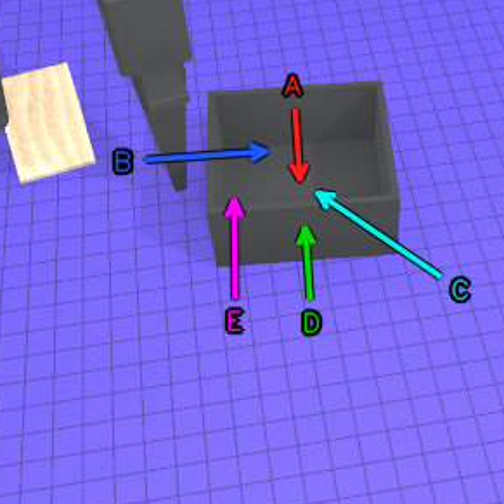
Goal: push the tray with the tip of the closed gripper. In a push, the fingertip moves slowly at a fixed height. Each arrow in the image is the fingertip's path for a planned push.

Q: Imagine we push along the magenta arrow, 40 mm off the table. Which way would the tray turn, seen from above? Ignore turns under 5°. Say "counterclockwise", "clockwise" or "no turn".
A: clockwise
